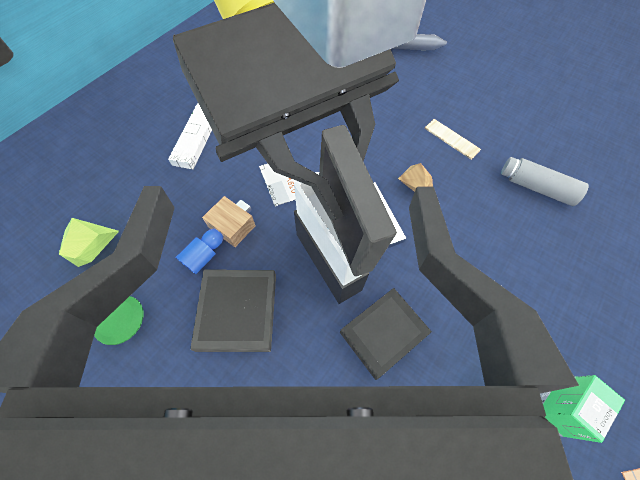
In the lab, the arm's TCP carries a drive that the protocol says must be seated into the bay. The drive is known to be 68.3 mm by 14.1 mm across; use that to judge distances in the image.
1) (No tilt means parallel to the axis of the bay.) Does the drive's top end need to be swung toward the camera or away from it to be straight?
The top end needs to be swung away from the camera.
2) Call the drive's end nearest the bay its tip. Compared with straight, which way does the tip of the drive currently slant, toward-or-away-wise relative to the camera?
Away from the camera
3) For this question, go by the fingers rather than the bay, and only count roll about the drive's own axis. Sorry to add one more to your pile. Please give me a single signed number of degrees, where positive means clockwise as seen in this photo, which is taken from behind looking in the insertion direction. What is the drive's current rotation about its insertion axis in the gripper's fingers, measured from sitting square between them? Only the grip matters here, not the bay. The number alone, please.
10.0
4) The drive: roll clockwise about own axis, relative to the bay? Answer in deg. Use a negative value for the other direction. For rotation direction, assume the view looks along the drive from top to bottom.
10.0
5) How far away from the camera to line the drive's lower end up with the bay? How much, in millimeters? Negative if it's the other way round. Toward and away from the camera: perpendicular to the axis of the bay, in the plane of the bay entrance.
11.9
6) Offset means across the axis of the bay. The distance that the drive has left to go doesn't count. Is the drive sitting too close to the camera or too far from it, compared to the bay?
Too close
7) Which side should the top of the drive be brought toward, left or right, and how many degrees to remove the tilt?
Left, 2.1°
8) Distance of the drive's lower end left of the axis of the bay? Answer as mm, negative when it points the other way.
-9.5
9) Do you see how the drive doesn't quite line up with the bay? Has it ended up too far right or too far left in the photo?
It's ended up too far right.
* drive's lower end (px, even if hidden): (344, 227)
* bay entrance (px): (331, 215)
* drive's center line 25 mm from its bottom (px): (348, 211)
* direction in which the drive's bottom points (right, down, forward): [-0.05, 0.39, 0.92]
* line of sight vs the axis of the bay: 28.6°
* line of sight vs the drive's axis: 23.7°
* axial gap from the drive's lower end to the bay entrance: 7.3 mm
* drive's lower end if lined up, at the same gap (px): (332, 210)
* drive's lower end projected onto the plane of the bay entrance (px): (343, 232)
